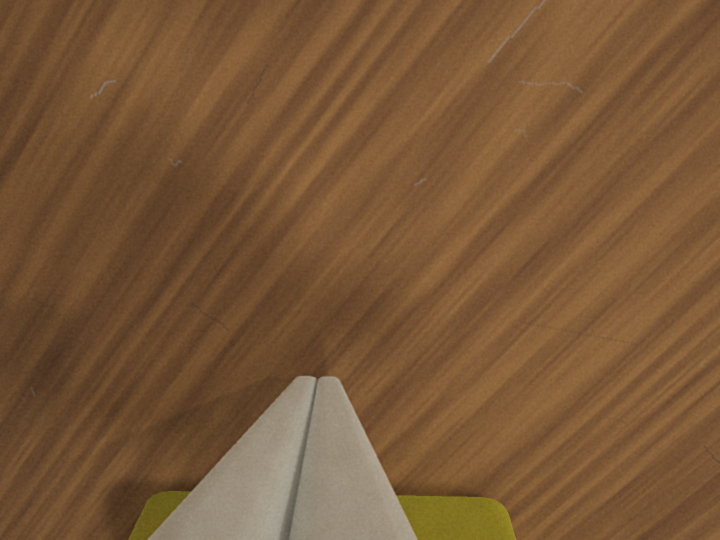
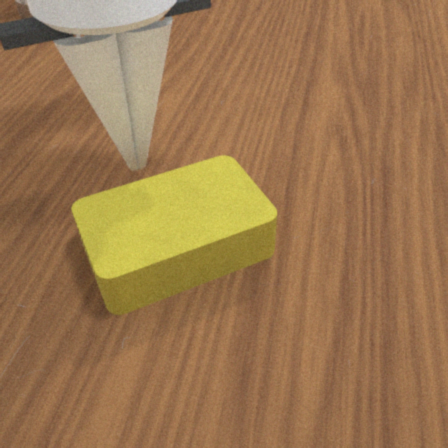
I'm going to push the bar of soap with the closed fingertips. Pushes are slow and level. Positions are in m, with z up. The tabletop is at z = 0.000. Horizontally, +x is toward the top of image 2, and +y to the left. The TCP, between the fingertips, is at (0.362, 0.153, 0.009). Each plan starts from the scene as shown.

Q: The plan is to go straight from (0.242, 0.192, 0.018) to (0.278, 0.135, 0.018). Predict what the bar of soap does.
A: It slides, and turns counterclockwise by about 15° (seen from above).

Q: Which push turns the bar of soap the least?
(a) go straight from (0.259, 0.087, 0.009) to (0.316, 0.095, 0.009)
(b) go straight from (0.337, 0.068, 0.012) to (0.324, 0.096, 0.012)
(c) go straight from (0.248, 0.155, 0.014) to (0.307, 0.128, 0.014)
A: (b)

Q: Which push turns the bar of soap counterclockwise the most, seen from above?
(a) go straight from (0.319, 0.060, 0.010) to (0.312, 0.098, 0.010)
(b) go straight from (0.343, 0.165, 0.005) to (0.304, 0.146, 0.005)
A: (b)
